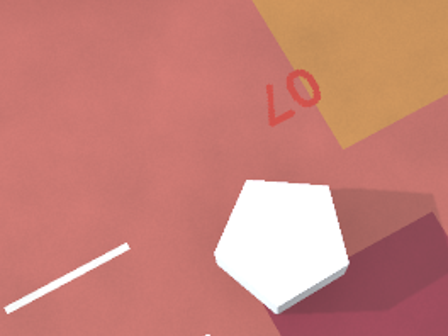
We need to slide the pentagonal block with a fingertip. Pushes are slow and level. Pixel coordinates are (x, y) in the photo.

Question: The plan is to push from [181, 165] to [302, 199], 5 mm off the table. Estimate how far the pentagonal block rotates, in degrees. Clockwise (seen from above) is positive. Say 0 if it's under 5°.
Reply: 52
